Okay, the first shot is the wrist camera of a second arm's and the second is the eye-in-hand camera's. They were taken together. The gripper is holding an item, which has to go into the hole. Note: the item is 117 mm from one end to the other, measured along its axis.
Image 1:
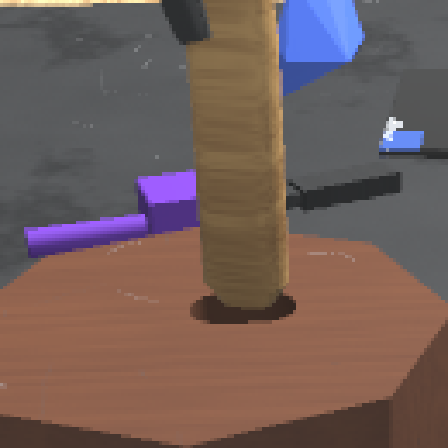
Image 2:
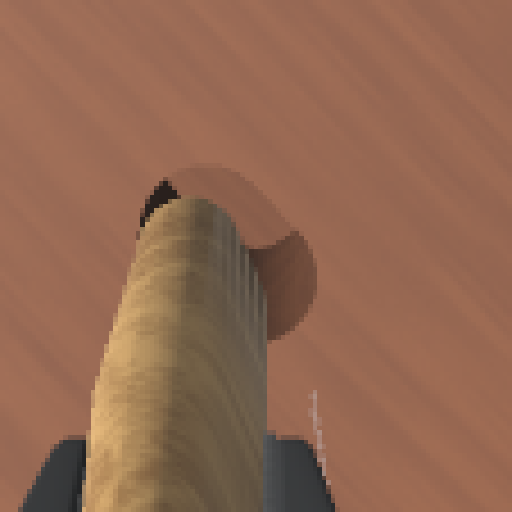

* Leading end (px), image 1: (247, 300)
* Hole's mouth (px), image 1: (242, 307)
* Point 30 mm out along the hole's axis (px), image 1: (232, 136)
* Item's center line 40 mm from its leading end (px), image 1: (233, 70)
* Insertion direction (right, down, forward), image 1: [0.04, 0.88, 0.47]
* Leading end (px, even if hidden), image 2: (204, 266)
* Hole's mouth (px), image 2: (228, 254)
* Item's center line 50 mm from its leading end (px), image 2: (175, 477)
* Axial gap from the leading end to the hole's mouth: 0.2 mm
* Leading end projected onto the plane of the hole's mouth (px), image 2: (204, 265)
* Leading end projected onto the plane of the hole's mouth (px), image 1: (247, 301)
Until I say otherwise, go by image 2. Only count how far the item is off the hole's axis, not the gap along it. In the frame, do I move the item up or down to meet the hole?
up
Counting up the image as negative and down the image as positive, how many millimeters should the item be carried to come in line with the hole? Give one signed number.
-1.0 mm
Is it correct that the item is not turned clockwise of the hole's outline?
No
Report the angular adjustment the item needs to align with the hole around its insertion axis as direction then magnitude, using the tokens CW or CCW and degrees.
CCW 20
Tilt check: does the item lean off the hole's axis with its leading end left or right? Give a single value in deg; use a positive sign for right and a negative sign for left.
0
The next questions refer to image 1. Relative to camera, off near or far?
Far
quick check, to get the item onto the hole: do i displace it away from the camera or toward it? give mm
toward the camera, 2.2 mm
